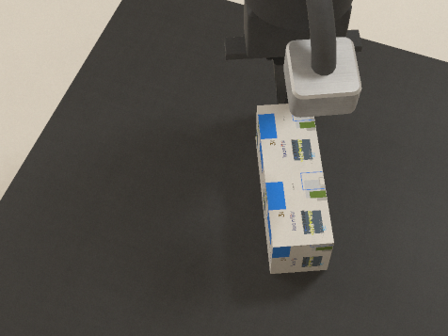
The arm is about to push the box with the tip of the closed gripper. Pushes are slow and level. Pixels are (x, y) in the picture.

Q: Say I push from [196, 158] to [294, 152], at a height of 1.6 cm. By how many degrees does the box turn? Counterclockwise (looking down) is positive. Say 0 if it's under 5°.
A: -30
